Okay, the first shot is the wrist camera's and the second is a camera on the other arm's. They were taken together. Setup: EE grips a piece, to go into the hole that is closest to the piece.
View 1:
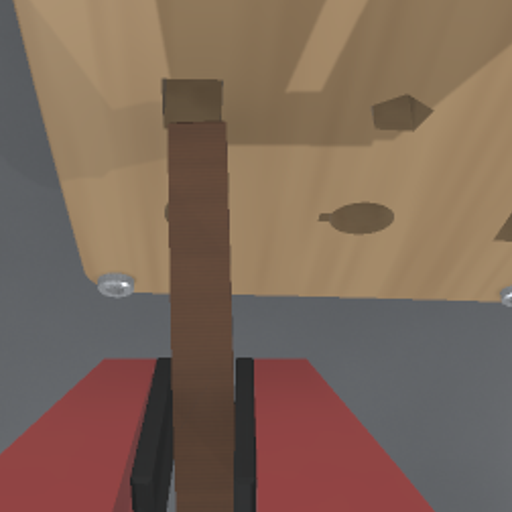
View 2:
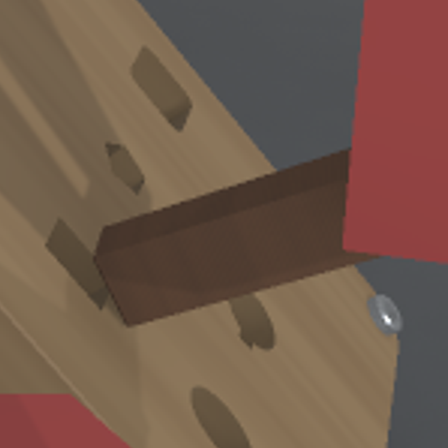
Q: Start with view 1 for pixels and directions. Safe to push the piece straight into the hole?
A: Not yet. Swing the piece's back end 2.8° left and 15.8° to the near side, pivoting on its tip. Twist it 3.1° clockwise, as seen from its back end. Move the piece 1.0 mm left and 4.0 mm to the near side. Then push it straight in.

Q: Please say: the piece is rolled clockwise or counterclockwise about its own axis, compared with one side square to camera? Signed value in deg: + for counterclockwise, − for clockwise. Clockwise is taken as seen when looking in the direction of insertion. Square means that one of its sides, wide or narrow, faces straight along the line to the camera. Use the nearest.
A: +2.4

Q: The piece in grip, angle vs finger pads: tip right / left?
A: Left
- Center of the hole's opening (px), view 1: (192, 105)
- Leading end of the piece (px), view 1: (198, 134)
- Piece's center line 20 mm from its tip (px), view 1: (202, 289)
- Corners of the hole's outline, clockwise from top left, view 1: (161, 78), (223, 79), (220, 130), (163, 129)
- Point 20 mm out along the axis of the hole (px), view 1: (186, 248)
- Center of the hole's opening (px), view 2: (80, 263)
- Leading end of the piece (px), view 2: (113, 277)
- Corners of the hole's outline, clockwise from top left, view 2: (59, 216), (114, 280), (101, 311), (44, 245)
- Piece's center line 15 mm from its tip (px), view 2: (234, 241)
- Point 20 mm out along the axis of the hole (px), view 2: (217, 176)
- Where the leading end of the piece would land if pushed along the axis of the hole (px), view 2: (103, 284)
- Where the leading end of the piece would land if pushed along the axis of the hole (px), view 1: (199, 124)

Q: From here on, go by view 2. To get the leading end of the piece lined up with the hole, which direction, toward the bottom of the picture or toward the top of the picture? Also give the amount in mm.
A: Up, 3.6 mm

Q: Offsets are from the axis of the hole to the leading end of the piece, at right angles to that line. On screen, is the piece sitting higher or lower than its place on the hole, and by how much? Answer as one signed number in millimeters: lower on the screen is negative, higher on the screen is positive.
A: -3.6 mm

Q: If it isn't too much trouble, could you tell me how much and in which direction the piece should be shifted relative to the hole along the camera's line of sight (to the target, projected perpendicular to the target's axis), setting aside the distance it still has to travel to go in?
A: 2.1 mm toward the camera

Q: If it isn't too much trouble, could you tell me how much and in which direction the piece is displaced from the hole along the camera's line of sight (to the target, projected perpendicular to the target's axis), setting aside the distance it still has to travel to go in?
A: 2.1 mm away from the camera
